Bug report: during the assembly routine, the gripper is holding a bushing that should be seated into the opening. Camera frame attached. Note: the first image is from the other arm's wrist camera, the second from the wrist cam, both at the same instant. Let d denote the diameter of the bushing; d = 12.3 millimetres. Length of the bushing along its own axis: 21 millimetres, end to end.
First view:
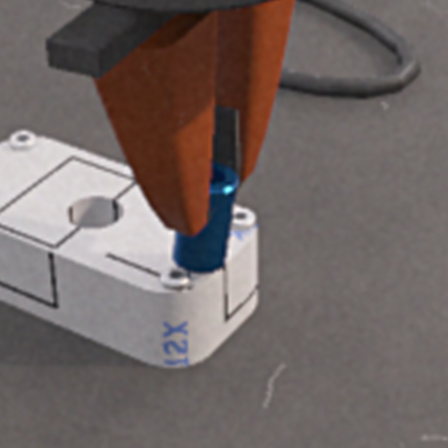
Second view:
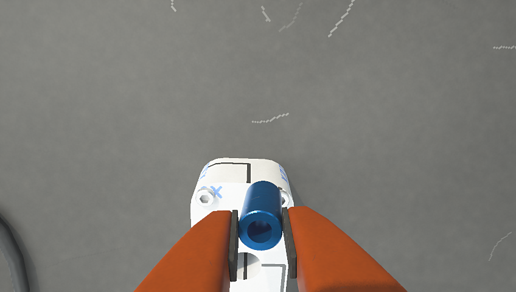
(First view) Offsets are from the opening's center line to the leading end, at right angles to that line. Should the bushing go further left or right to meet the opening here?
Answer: left
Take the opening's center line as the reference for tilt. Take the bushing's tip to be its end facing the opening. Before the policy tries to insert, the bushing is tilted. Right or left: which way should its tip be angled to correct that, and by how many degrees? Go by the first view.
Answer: Right, 7.8 degrees
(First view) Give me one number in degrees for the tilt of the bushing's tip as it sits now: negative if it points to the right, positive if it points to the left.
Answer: +7.8°
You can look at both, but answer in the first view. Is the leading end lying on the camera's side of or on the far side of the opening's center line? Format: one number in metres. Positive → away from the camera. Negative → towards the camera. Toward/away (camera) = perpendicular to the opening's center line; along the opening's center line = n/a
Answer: -0.0248
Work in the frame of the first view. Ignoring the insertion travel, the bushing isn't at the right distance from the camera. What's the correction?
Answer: Move it farther from the camera.
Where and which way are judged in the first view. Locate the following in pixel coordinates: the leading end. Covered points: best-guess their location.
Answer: (198, 257)
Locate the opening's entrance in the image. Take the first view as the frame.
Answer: (94, 212)
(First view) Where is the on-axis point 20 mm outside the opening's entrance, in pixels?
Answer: (89, 139)
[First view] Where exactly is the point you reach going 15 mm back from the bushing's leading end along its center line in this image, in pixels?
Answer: (206, 200)
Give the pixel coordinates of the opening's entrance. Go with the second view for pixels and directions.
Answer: (243, 266)
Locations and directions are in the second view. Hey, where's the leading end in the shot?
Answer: (263, 197)
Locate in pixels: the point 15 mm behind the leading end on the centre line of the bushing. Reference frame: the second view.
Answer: (261, 220)
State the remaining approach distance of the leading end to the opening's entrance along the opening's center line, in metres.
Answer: 0.0036 m
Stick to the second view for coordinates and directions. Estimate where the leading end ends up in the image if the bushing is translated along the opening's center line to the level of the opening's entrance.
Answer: (263, 192)
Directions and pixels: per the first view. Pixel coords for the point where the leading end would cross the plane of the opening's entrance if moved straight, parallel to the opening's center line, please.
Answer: (199, 271)
